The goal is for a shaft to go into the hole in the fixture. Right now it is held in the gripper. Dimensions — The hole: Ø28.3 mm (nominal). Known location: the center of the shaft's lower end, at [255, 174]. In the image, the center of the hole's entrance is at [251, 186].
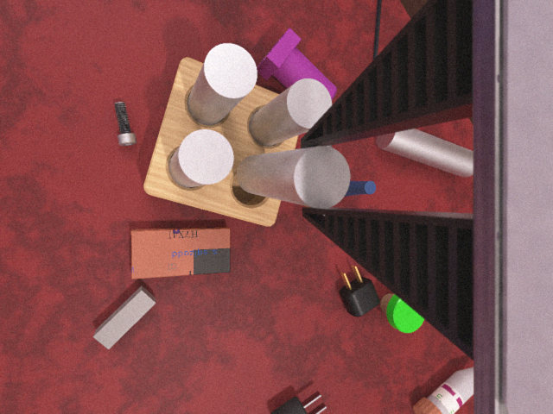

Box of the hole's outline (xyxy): [232, 166, 269, 205]
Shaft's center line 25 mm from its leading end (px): [266, 175]
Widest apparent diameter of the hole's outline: 39 px
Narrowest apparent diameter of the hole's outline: 37 px
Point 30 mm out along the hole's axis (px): [264, 185]
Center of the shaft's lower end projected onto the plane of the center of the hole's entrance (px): [251, 175]
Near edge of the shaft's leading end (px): [236, 176]
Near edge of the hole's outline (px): [232, 188]
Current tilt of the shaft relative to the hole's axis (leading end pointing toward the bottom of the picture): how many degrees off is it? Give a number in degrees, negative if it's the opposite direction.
-4
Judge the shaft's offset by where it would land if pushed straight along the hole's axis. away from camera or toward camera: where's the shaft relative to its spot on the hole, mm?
away from camera, 1.4 mm
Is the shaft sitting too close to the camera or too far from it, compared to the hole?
Too far
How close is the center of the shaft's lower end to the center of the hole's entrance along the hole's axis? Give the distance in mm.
Hard to tell at this size: roughly 0 to 14 mm. A closer look would help.
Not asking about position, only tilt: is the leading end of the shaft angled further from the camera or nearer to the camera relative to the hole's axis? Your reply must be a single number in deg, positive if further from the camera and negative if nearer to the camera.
1
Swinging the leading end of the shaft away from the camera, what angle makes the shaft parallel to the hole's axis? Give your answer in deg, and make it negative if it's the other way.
-1
